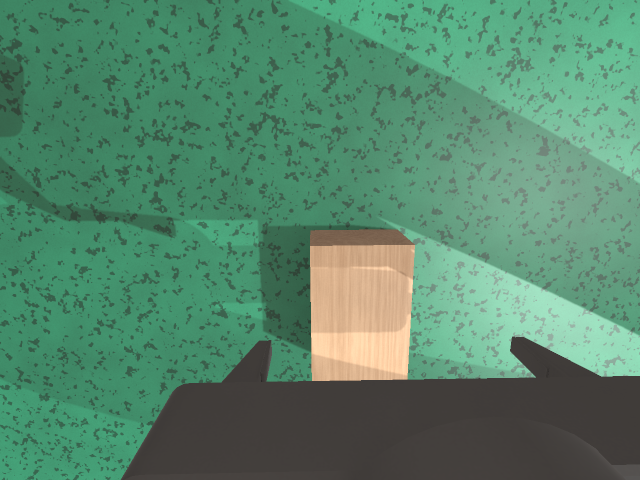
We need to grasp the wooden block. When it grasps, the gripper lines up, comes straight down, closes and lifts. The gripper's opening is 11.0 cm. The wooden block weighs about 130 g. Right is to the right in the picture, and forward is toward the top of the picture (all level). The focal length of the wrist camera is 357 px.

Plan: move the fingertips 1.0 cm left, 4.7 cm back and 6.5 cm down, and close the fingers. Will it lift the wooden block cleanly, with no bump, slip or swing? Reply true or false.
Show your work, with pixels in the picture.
Open fingertips: (269, 359) and (433, 357)
Their height above the table: 1.6 cm
Way in: clear.
The fingers overlap it by 2.6 cm from their tips.
Width at the pads: 5.6 cm
Once gripped, the pads press on it head-on.
Weight: about 130 g
Center of mass: (356, 306), 4.0 cm horizontally from the middle of where it's gripped
The pads can hold that.
Answer: true

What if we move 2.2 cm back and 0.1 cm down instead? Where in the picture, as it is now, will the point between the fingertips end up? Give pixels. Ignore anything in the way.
(390, 386)

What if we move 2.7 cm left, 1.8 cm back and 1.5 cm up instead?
(335, 403)
